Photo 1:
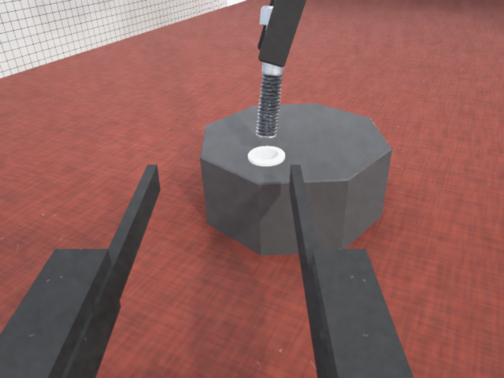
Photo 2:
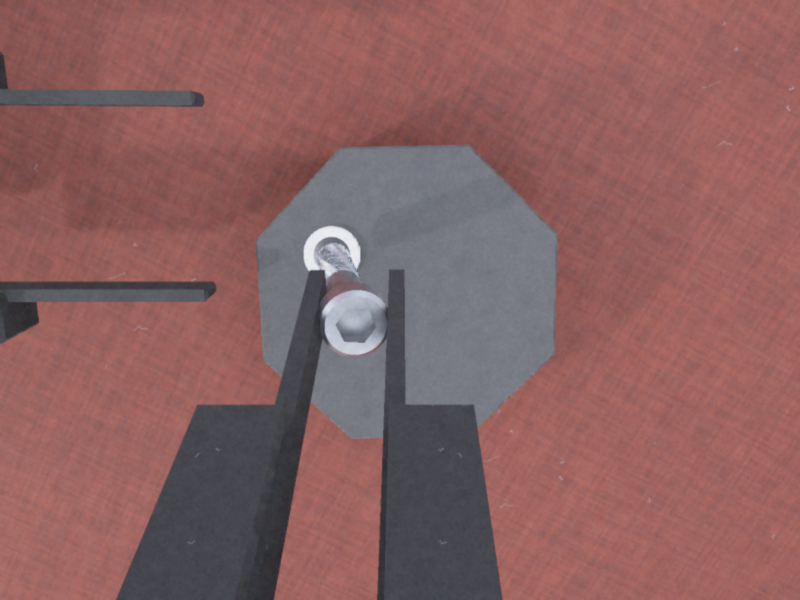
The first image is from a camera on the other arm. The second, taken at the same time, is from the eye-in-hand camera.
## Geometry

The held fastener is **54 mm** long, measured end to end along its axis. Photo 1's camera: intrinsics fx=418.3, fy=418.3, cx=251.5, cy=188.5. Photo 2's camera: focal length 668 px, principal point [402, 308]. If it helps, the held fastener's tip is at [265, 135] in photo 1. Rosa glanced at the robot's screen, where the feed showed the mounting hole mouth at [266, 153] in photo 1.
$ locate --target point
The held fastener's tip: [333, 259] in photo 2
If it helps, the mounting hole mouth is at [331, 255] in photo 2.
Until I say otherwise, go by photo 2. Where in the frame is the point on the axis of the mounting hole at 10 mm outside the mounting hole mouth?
[328, 259]
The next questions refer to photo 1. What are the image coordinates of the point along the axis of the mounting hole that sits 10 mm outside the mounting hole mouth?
[266, 134]
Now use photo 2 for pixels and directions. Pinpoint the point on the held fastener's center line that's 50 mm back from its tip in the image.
[353, 318]
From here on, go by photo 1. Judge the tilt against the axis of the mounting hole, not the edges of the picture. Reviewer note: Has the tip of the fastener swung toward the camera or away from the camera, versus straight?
The tip has swung 11° toward the camera.
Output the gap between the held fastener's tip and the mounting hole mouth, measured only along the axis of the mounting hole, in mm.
9 mm
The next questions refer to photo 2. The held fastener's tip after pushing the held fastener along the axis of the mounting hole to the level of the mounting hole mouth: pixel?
[336, 255]
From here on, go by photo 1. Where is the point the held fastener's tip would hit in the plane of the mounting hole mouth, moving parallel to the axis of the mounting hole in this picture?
[266, 152]
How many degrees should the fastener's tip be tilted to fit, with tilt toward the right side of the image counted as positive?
7°
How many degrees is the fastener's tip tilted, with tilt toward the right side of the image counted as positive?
-7°
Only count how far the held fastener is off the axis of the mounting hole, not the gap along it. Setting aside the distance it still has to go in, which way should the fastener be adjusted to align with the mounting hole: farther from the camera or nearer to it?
Nearer
